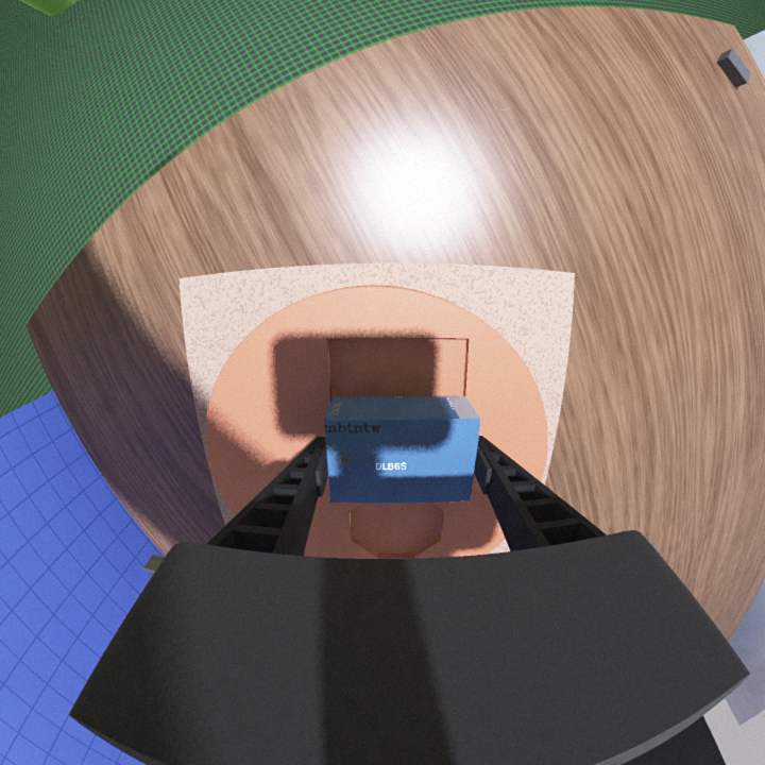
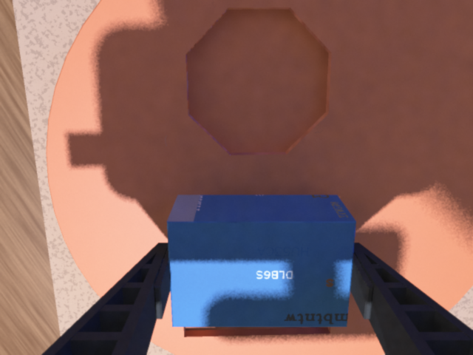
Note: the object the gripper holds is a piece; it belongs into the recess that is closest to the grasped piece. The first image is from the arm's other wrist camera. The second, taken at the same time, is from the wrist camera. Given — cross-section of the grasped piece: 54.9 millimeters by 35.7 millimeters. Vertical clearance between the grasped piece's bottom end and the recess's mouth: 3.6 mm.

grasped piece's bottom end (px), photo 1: (399, 436)
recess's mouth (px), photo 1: (398, 383)
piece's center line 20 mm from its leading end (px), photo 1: (401, 458)
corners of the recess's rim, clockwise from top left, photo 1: (326, 338), (469, 338), (463, 425), (331, 425)
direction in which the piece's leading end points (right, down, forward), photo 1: [0.00, -0.29, 0.96]
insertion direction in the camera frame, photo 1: [0.02, -0.30, 0.95]
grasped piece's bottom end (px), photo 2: (256, 241)
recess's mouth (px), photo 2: (257, 292)
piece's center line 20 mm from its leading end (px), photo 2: (259, 269)
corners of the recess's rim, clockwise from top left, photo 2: (179, 247), (335, 244), (330, 333), (184, 337)
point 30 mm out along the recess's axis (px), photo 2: (264, 343)
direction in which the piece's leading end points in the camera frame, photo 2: [0.00, -0.29, 0.96]
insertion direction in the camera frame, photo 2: [-0.02, -0.27, 0.96]
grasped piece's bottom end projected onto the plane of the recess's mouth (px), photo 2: (256, 237)
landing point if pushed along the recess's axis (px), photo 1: (399, 432)
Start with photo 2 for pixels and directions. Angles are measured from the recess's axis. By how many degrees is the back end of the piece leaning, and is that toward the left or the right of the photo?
2°, toward the left.
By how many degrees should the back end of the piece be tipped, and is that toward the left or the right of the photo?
2°, toward the right.
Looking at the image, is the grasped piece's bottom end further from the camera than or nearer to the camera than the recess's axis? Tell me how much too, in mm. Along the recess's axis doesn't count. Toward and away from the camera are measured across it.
nearer, 22.3 mm
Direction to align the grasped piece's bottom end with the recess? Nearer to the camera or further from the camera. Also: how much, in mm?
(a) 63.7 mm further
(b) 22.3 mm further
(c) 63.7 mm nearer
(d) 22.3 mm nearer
b
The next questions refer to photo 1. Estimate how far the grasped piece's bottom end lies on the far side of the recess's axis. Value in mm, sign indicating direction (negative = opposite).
22.4
